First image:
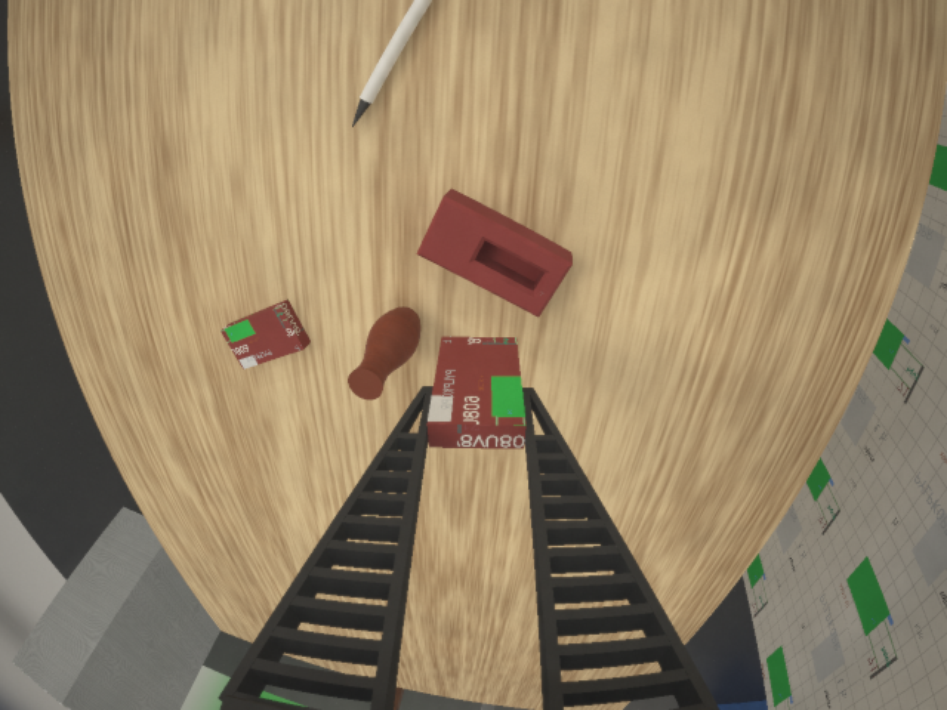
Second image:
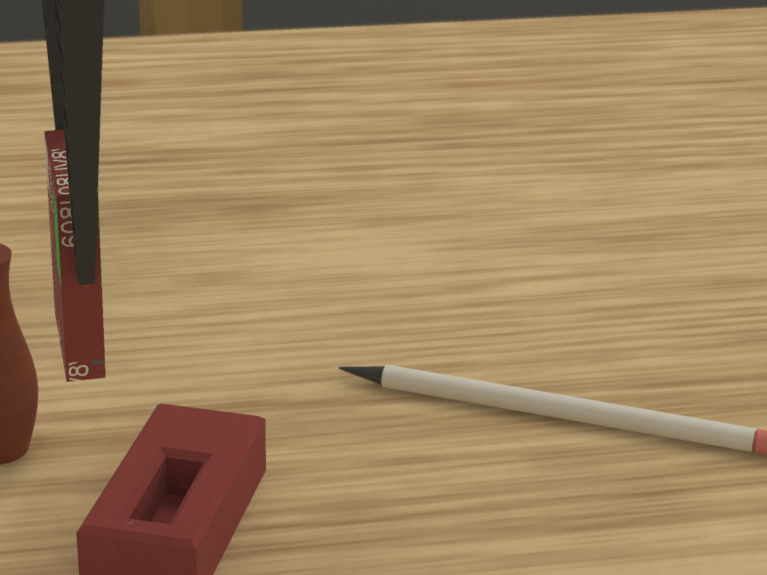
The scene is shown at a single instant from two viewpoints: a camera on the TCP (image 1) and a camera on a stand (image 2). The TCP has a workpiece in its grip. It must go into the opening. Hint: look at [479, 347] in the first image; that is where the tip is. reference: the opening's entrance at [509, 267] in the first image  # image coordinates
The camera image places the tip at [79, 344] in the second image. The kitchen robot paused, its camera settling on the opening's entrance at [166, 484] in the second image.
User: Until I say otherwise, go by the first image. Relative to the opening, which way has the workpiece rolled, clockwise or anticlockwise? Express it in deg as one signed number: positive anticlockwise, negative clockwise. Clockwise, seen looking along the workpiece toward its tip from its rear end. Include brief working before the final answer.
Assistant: Across its tip, its midline runs from [441, 347] to [516, 347]
Matched to the opening, that would run from [445, 332] to [511, 361]
So it's rolled about 26° anticlockwise
=> 26
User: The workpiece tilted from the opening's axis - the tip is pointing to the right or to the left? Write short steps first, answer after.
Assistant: Tip at [479, 347]
50 mm back along its center line: [476, 423]
If it were straight, that would be at [455, 422]
The difference has a component of 20.6 px to the right
At about 3.04 px/mm, that's 20.6 / 3.04 = 6.8 mm
Its rear end leans asin(6.8 / 50) = 8° that way, so its tip points to the left
=> Left
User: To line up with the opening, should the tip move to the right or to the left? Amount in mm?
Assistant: 2.8 mm right
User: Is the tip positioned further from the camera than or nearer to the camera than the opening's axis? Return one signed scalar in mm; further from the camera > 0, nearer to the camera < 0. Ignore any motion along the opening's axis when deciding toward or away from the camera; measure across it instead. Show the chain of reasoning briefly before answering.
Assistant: The first image: tip at [479, 347], opening at [509, 267]
The second image: tip at [79, 344], opening at [166, 484]
Let g be the gap along the axis, d the offset away from the first image's camera, and s the offset to the right in the first image
s ≈ -2.8 mm
In the first image it looks 35.2 mm out along the axis: 0.36 g + 0.93 d + 0.02 s = 35.2
In the second image it looks 37.8 mm out along the axis: 0.84 g + 0.07 d - 0.54 s = 37.8
Solving: g = 41.4 mm, d = 21.9 mm
=> 21.9
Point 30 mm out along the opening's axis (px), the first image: [502, 292]
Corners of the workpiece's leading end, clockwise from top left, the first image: [441, 336], [516, 337], [515, 358], [442, 357]
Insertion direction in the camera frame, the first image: [0.16, -0.51, 0.85]
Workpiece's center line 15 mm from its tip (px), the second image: [77, 298]
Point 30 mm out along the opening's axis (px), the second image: [162, 389]
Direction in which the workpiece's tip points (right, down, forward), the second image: [-0.05, 0.82, 0.57]
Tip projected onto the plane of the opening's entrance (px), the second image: [87, 477]
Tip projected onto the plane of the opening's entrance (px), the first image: [492, 305]
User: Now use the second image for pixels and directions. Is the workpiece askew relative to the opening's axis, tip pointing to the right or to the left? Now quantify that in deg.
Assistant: 1° left
